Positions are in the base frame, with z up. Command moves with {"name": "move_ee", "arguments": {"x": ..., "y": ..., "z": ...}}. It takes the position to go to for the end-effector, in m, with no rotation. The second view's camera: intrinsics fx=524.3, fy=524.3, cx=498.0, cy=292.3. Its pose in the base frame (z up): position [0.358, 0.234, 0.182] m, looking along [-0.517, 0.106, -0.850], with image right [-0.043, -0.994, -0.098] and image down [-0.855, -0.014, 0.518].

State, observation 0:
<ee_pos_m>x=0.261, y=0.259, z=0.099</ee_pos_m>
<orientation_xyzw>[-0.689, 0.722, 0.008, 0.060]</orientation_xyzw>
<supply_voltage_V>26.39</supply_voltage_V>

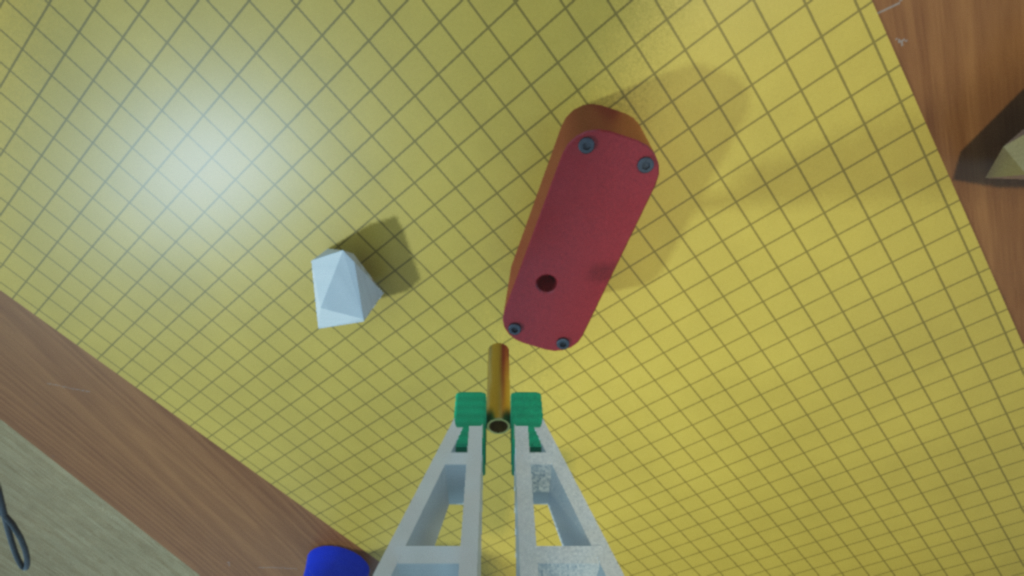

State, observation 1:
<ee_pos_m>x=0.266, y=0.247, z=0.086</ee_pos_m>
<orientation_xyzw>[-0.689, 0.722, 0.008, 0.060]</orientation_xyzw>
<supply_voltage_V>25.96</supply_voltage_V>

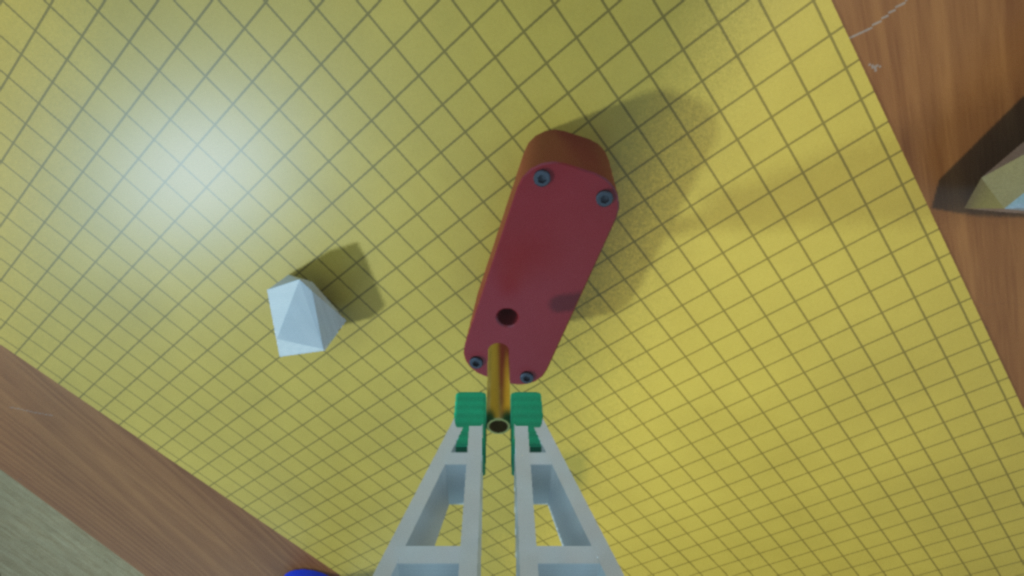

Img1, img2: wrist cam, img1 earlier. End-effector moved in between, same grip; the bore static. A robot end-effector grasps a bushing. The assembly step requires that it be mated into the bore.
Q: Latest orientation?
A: [-0.689, 0.722, 0.008, 0.060]

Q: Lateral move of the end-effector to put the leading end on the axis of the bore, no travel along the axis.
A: {"name": "move_ee", "arguments": {"x": 0.265, "y": 0.246, "z": 0.086}}

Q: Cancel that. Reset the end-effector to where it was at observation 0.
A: {"name": "move_ee", "arguments": {"x": 0.261, "y": 0.259, "z": 0.099}}

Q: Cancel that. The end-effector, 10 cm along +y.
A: {"name": "move_ee", "arguments": {"x": 0.266, "y": 0.347, "z": 0.086}}
